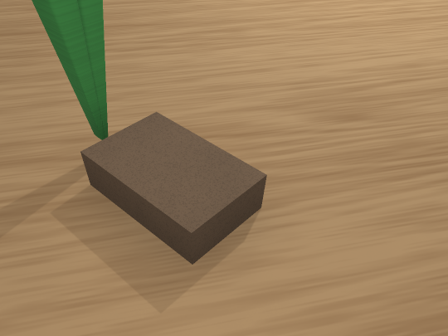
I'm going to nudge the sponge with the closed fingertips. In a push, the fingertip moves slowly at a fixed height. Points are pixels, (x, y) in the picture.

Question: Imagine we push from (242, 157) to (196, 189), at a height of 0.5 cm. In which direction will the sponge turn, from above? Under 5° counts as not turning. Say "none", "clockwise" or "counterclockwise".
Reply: clockwise
